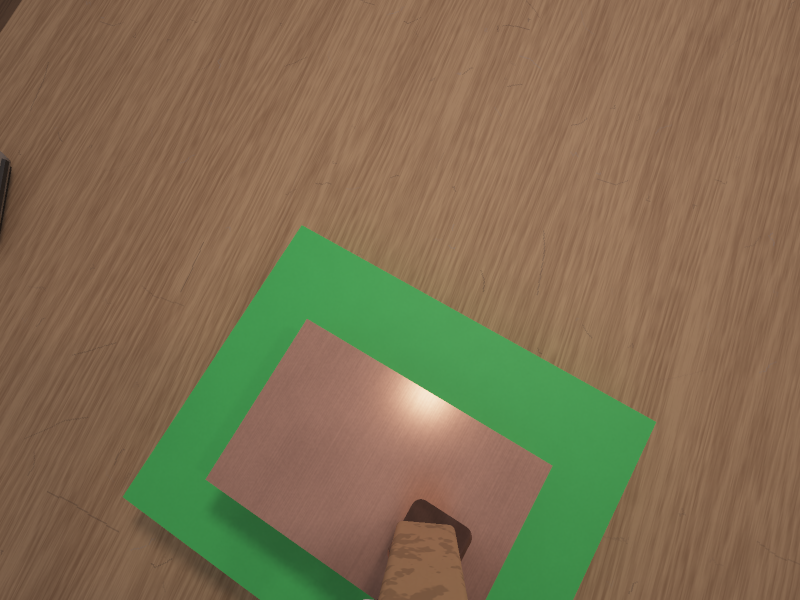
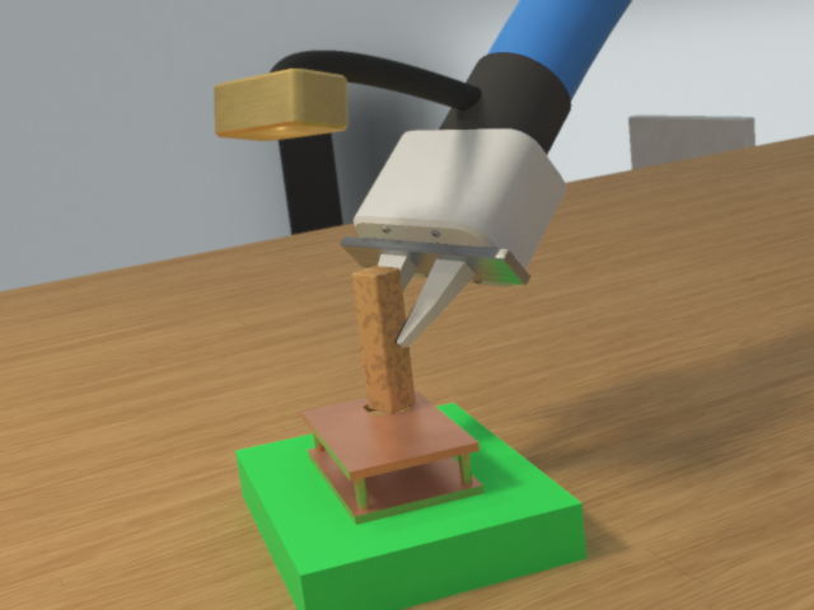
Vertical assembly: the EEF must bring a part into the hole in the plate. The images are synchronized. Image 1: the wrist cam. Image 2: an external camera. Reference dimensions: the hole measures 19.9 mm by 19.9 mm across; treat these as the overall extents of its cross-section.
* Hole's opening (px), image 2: [386, 407]

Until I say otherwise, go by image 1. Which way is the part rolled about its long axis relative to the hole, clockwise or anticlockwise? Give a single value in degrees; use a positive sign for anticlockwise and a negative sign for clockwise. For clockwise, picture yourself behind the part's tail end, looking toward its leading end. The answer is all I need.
27

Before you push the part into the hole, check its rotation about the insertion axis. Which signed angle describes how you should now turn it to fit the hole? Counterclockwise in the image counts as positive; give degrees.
-27°
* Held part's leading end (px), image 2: [392, 405]
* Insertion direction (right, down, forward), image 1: [0.07, 0.21, 0.98]
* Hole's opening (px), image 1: [429, 544]
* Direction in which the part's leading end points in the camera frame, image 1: [0.07, 0.21, 0.98]
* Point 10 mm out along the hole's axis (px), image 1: [429, 557]
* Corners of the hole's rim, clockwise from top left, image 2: [361, 405], [399, 397], [412, 409], [373, 417]
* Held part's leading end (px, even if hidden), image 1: [424, 554]
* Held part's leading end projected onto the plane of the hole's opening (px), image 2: [392, 406]
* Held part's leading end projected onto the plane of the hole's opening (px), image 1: [424, 554]

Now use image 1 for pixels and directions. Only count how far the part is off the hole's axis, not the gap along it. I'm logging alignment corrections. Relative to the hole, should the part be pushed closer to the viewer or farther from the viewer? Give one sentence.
It should be pushed closer to the viewer.
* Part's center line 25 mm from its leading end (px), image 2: [386, 357]
